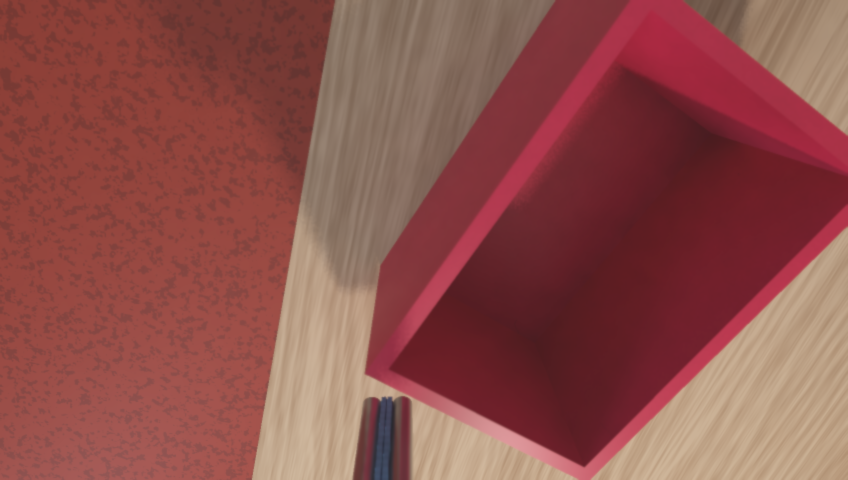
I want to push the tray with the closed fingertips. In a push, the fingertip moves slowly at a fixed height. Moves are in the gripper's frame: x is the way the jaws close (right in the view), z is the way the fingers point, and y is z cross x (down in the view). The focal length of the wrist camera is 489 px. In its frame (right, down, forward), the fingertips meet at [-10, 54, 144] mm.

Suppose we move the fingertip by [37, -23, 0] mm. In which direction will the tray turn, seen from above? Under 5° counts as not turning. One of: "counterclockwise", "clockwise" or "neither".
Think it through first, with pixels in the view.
The push goes from [388, 424] to [519, 354].
In the view, it goes mostly right.
The center of mass is at [565, 226]. Projected to the push's height, it's at [581, 245].
The push's line passes below the center of mass.
Pushing right, below the center of mass, turns it counterclockwise.
Answer: counterclockwise
